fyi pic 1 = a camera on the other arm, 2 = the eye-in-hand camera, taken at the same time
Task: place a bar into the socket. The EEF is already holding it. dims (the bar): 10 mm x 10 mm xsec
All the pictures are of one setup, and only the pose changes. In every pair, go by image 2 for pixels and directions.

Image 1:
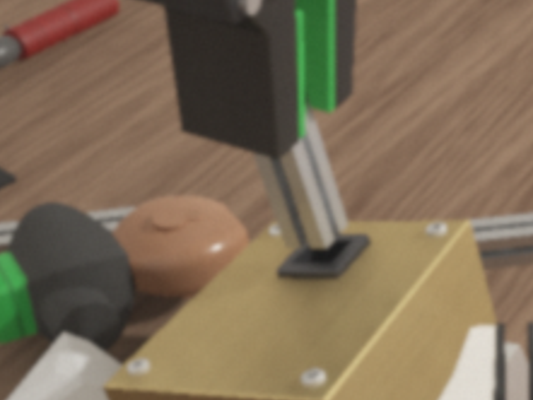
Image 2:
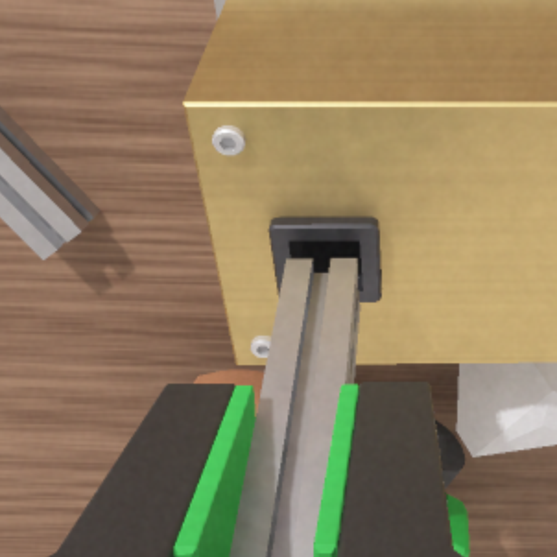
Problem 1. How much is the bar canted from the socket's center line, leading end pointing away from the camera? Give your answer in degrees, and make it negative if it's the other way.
0

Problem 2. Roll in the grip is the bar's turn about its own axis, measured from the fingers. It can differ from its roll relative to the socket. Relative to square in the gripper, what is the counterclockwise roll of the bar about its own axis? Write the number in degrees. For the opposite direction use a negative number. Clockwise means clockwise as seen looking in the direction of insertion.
0

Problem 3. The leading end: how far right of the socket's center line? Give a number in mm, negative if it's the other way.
0.0

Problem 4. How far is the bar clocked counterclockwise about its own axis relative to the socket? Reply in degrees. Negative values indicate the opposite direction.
0

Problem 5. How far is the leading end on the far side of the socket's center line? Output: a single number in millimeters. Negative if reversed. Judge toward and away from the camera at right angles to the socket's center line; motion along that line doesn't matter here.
0.0

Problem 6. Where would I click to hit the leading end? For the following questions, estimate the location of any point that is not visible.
[324, 284]

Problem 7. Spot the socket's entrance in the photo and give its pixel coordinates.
[326, 266]

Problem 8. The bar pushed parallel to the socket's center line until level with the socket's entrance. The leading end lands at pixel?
[326, 266]

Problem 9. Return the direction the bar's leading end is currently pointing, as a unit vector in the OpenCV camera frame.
[-0.02, -0.60, 0.80]

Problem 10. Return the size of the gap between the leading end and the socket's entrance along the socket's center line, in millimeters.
3.7 mm

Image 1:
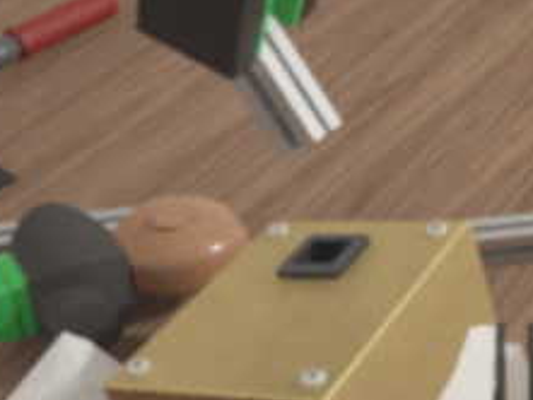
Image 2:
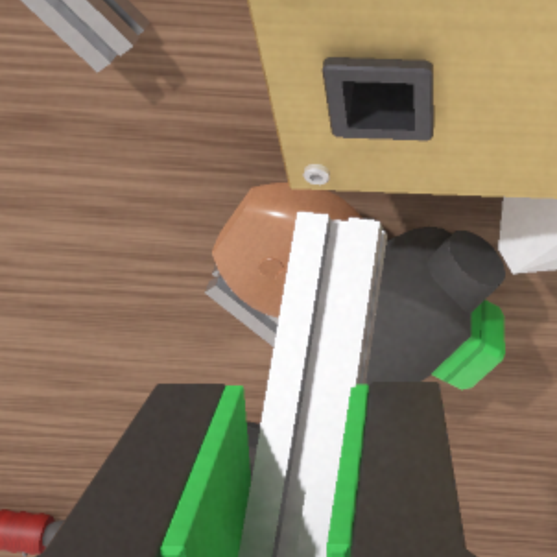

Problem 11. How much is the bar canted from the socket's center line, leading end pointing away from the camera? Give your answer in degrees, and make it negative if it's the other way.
-24

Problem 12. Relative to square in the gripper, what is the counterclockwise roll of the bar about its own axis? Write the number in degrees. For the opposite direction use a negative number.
3

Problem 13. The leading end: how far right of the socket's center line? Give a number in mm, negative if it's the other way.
-2.7

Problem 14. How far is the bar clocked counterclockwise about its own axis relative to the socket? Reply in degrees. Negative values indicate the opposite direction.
0

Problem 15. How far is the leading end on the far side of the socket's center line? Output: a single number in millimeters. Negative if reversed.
-4.6

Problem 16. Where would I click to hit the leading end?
[344, 224]

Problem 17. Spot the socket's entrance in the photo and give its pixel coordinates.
[379, 106]

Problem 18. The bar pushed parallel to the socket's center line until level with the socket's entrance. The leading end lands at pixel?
[364, 83]

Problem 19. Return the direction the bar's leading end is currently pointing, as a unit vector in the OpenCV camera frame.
[0.13, -0.96, 0.25]

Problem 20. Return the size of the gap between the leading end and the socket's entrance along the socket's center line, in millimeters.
24.6 mm

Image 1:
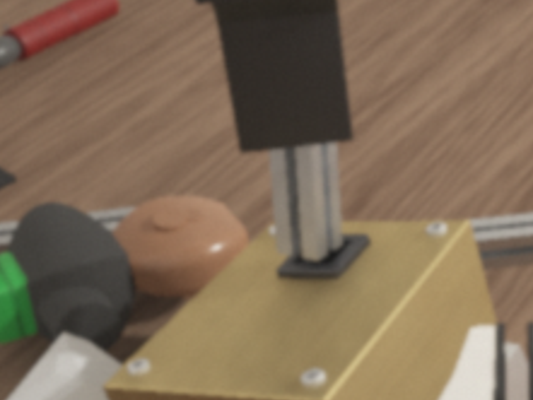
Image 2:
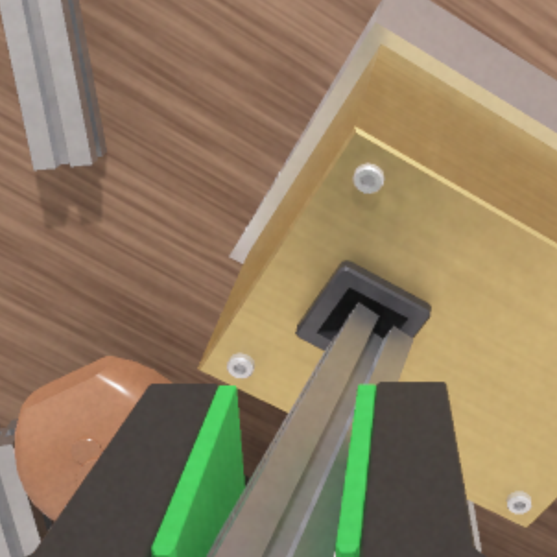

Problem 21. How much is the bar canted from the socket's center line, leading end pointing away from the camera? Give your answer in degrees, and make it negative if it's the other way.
12

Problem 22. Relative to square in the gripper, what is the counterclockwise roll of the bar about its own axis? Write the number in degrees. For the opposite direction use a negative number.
-33

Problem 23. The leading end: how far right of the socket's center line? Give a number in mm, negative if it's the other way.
1.6

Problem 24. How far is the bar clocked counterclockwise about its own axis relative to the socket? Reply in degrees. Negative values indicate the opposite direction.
0

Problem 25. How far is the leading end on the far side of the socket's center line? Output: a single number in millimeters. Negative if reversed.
1.9

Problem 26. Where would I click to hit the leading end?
[368, 345]

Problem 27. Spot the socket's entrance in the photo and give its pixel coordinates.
[362, 325]

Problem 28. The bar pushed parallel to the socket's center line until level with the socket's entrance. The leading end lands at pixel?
[370, 337]

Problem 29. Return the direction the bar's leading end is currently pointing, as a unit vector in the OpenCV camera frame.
[0.12, -0.24, 0.96]

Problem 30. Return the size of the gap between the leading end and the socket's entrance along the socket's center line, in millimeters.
1.9 mm

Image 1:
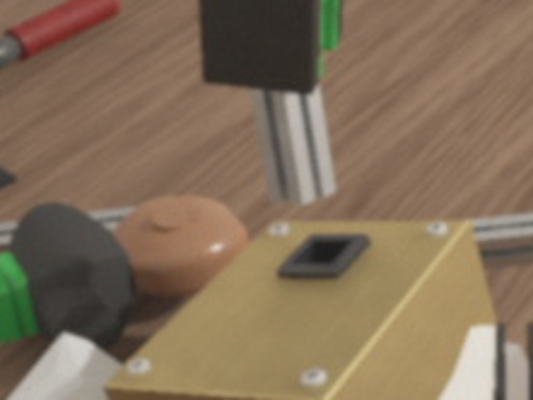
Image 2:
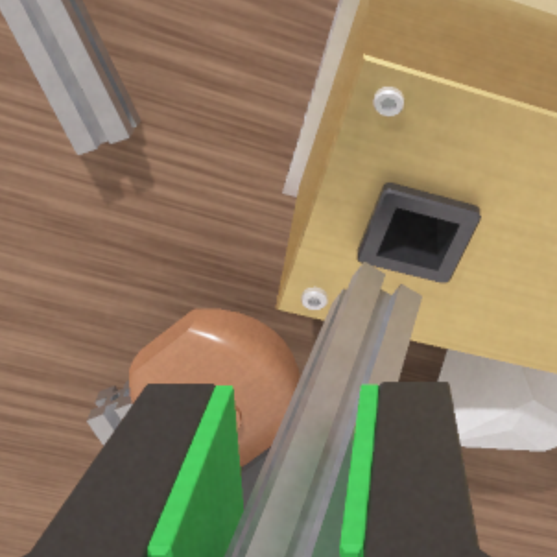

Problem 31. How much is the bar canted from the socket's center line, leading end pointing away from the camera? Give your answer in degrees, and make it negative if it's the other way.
5

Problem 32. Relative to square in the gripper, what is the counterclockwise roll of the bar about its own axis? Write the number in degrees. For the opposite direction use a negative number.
-32

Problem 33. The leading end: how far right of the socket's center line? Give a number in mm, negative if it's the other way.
-5.8

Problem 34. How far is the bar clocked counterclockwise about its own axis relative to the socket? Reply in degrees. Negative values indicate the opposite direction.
-12

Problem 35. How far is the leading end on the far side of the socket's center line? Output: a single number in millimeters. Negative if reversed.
2.5

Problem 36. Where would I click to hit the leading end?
[376, 299]

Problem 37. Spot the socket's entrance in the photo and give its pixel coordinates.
[417, 240]

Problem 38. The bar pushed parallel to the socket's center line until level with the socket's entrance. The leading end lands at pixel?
[379, 250]

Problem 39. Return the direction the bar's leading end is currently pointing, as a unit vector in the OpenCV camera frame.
[0.16, -0.51, 0.85]

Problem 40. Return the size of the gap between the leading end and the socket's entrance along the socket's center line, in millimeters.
10.7 mm

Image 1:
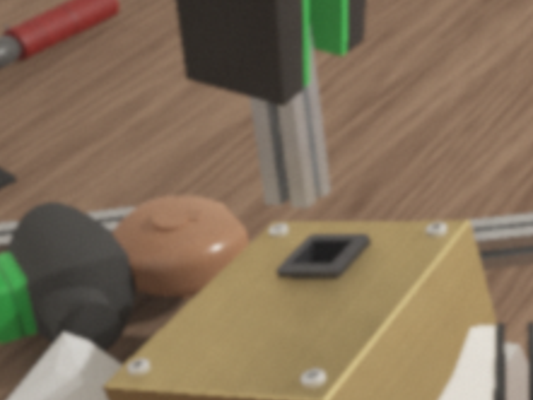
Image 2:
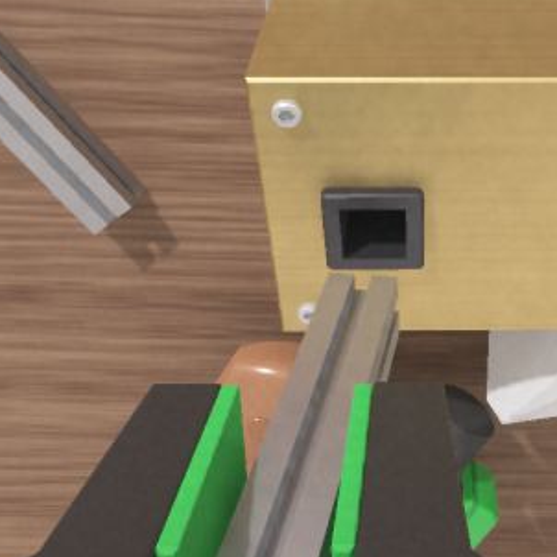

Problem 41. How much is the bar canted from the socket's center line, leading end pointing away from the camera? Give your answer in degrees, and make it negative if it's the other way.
6

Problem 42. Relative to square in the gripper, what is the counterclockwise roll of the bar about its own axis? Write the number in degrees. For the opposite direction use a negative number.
1

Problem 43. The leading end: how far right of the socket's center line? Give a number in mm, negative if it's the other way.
-0.5

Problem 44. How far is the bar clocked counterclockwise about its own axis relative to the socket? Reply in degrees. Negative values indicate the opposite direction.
2

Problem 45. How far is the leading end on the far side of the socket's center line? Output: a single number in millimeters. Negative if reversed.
2.1

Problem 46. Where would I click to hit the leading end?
[365, 301]

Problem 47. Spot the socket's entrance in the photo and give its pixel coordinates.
[373, 234]

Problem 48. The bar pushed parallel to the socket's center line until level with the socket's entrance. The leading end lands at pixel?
[369, 244]

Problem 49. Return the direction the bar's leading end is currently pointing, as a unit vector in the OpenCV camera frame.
[0.12, -0.49, 0.86]

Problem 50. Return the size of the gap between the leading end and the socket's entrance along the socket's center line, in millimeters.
12.7 mm

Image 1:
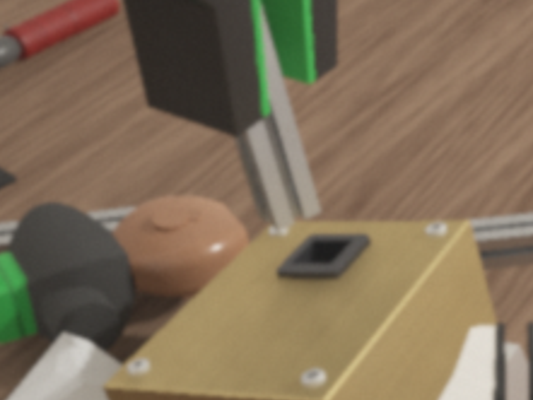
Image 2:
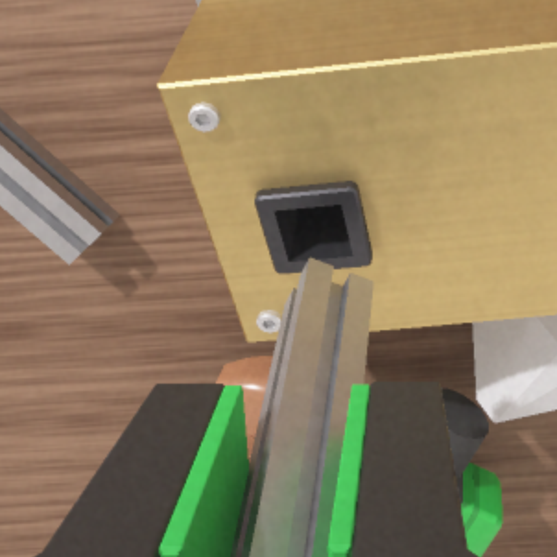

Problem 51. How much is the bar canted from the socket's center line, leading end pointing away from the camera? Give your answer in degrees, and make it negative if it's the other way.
2

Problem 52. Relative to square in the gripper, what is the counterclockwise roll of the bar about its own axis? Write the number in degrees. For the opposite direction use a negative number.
-26

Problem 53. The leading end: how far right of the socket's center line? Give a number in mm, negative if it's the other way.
3.5

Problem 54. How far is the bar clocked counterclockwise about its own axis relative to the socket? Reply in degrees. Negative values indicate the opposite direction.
-33

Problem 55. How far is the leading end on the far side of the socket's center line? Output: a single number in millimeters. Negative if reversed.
1.9

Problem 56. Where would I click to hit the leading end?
[328, 293]

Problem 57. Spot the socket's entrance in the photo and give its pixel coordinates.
[314, 234]

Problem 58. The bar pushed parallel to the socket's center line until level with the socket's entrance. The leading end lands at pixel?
[335, 246]

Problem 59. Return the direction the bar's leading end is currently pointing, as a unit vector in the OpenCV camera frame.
[-0.01, -0.55, 0.84]

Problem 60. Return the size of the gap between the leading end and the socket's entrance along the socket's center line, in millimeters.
10.5 mm
